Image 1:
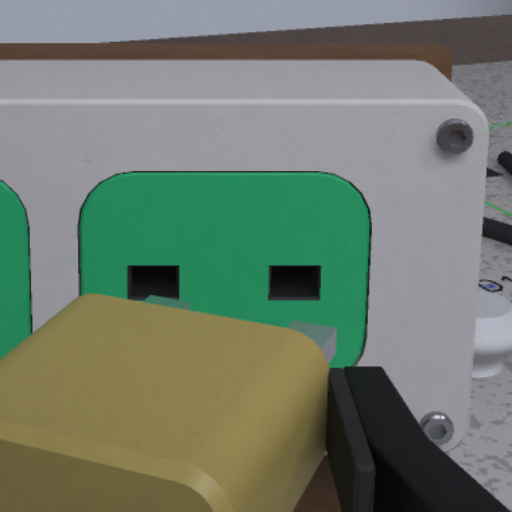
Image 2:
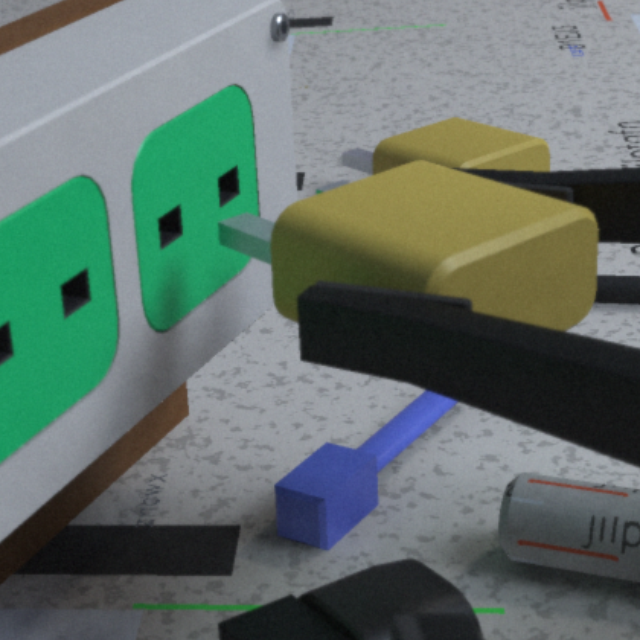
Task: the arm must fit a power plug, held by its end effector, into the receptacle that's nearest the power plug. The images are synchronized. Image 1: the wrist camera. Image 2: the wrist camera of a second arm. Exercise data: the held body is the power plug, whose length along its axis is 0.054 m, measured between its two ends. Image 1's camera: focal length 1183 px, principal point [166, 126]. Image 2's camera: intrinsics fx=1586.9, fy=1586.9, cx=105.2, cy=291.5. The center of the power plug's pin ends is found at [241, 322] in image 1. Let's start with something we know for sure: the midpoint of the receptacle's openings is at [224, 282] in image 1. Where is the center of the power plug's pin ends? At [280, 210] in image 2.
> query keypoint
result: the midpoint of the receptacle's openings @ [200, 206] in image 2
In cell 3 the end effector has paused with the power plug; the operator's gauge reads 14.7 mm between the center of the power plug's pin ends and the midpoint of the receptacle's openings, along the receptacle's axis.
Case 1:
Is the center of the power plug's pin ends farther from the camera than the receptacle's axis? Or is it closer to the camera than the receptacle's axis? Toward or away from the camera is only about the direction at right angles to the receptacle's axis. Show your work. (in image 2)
Image 2: tip at [280, 210], receptacle at [200, 206]
Image 1: tip at [241, 322], receptacle at [224, 282]
Let g be the gap along the axis, d the offset away from image 2's camera, and s the offset downward in image 2
s ≈ -0.6 mm
In image 2 it looks 13.8 mm out along the axis: 0.89 g + 0.47 d = 13.8
In image 1 it looks 1.8 mm across the axis (right is positive): 0.87 d - 0.49 s = 1.8
Solving: g = 14.6 mm, d = 1.7 mm
Final answer: farther

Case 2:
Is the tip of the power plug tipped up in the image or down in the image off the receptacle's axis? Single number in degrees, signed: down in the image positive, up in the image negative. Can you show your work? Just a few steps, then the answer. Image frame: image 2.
Tip at [280, 210]
50 mm back along its center line: [501, 290]
If it were straight, that would be at [569, 238]
The difference has a component of 56.2 px down in the image
At about 6.54 px/mm, that's 56.2 / 6.54 = 8.6 mm
Its rear end leans asin(8.6 / 50) = 10° that way, so its tip points up in the image
Final answer: -10

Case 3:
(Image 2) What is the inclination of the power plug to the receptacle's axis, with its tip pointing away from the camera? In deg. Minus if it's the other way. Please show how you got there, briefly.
If it were straight, the power plug would be seen about 65° from end-on
It's seen about 44° from end-on
Its rear end leans 65 - 44 = 21° closer to the camera, so its tip points farther from the camera
Final answer: 21
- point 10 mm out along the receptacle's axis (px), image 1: [227, 308]
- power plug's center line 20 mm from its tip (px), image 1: [187, 383]
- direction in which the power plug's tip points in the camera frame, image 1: [0.40, -0.25, 0.88]
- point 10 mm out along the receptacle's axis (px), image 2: [251, 211]
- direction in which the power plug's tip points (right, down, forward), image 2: [-0.57, -0.28, 0.77]
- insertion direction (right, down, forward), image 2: [-0.85, -0.11, 0.51]
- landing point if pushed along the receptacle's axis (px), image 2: [205, 203]
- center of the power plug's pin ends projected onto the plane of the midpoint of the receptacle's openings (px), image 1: [235, 283]

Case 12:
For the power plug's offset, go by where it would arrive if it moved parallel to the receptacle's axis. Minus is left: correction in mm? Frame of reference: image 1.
-1.8 mm

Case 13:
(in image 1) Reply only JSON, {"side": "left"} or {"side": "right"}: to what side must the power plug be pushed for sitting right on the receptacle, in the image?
{"side": "left"}
